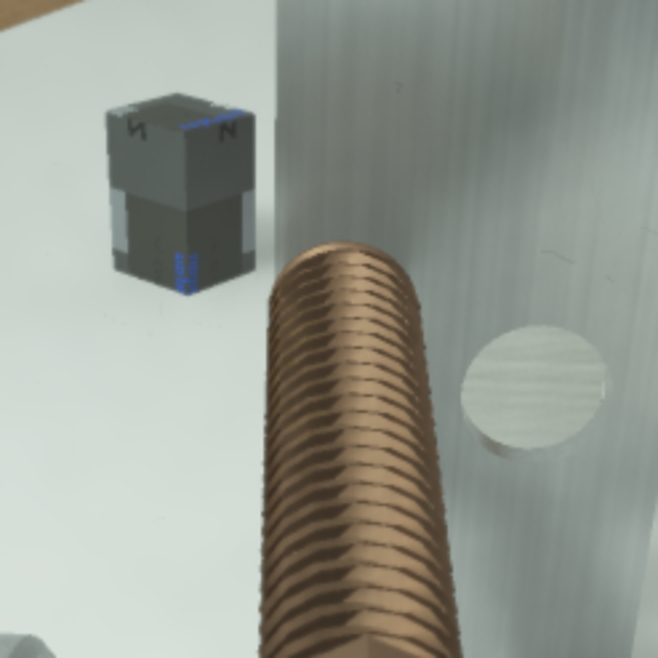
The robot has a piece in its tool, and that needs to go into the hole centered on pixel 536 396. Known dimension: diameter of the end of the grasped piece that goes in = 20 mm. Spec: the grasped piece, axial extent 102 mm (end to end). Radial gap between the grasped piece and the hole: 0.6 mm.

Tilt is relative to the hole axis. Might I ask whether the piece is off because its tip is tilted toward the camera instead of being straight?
Yes
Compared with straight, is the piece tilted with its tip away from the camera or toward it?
It's tilted with its tip toward the camera.
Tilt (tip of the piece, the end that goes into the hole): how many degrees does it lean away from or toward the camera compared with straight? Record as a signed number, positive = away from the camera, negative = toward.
-9°
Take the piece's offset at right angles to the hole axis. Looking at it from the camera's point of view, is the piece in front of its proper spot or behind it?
front
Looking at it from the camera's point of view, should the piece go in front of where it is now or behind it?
behind
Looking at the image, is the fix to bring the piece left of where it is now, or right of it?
The fix is to bring it right.
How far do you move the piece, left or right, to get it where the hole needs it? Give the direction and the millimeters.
25 mm right
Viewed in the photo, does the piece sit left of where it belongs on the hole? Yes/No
Yes
